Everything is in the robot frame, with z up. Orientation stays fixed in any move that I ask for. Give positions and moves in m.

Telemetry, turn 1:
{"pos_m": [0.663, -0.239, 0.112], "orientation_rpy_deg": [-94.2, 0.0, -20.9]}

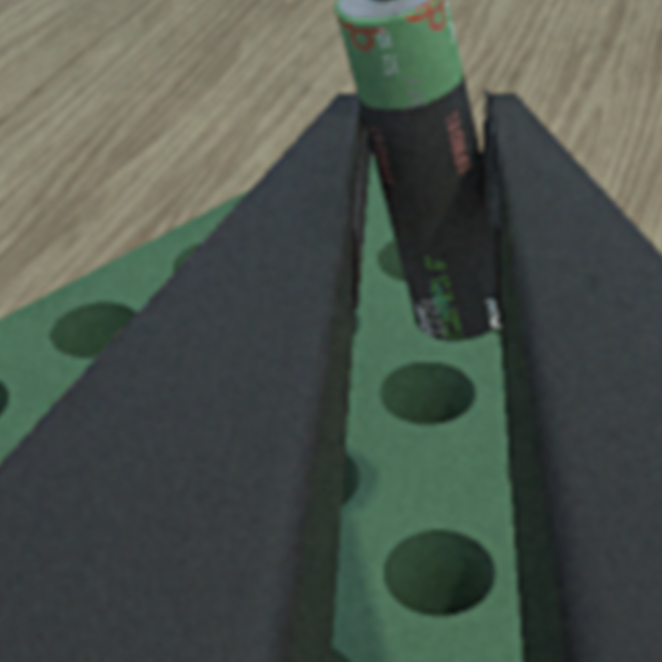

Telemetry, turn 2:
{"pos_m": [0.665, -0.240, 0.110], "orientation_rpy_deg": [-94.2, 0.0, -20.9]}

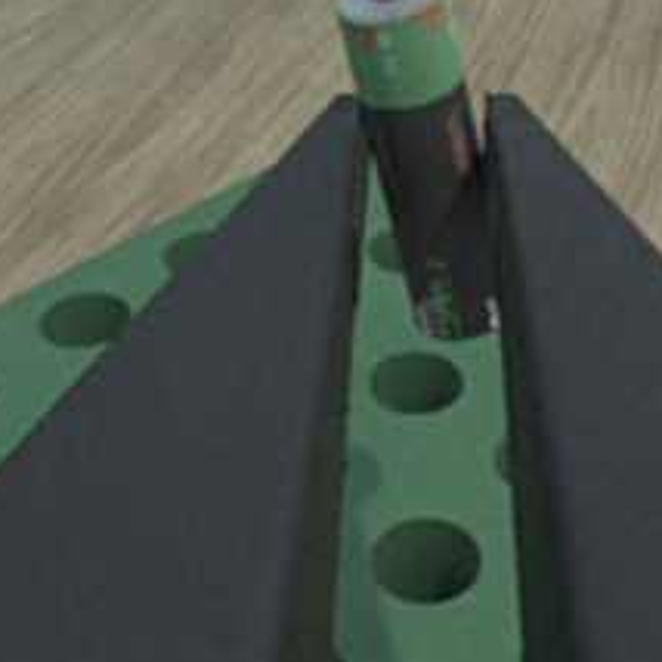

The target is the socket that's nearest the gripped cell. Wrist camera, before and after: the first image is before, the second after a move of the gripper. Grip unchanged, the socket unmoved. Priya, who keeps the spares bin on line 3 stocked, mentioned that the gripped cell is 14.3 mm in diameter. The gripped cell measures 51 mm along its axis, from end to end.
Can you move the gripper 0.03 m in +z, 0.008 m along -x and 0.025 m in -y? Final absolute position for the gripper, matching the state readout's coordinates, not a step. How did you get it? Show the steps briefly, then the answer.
Now at [0.665, -0.240, 0.110]
Move by [-0.008, -0.025, 0.030]
x: 0.665 - 0.008 = 0.657
y: -0.240 - 0.025 = -0.265
z: 0.110 + 0.030 = 0.140
Final answer: [0.657, -0.265, 0.140]
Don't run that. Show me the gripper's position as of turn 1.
[0.663, -0.239, 0.112]
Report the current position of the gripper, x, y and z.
[0.665, -0.240, 0.110]
